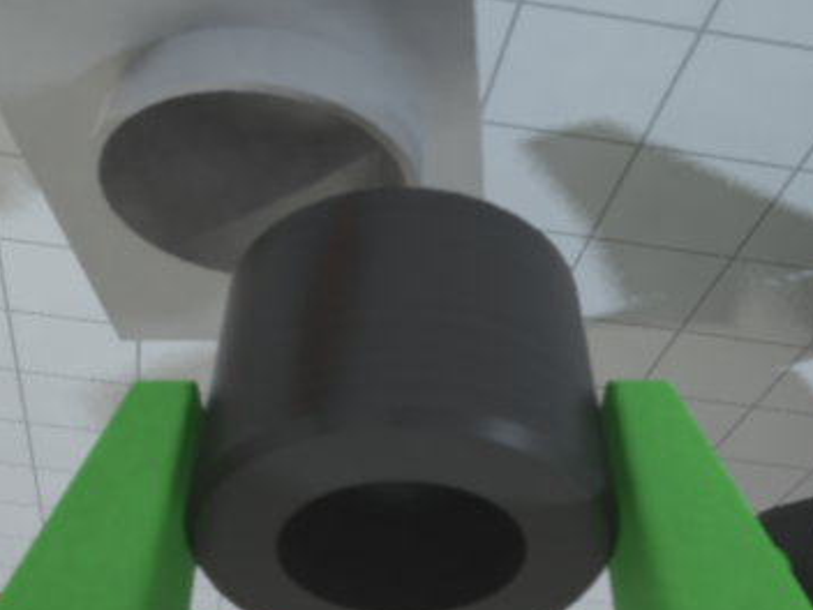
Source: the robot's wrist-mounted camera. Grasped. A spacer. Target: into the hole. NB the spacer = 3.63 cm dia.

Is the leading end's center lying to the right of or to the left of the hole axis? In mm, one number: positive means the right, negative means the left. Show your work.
Leading end at (402, 314), hole at (254, 194)
Gap along the axis ≈ 16.4 mm
Pushed straight in, it lands at (408, 181)
Its miss has a component of 151.7 px to the right
Scale that way ≈ 8.43 px/mm
Offset = 151.7 / 8.43 = 18.0 mm
Answer: +18.0
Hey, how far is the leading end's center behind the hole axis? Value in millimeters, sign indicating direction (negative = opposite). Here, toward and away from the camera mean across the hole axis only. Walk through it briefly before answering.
Leading end at (402, 314), hole at (254, 194)
Gap along the axis ≈ 16.4 mm
Pushed straight in, it lands at (408, 181)
Its miss has a component of 29.4 px toward the viewer
Scale that way ≈ 5.05 px/mm
Offset = 29.4 / 5.05 = 5.8 mm
Answer: -5.8
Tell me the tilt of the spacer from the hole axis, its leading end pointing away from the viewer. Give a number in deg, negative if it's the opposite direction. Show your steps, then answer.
If it were straight, the spacer would be seen about 61° from end-on
It's seen about 52° from end-on
Its back end leans 61 - 52 = 9° toward the viewer, so its leading end points away from the viewer
Answer: +9
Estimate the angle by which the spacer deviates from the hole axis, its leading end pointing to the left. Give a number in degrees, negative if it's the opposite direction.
+1
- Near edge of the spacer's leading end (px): (426, 187)
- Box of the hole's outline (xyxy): [99, 91, 408, 277]
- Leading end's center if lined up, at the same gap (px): (228, 324)
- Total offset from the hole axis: 18.9 mm
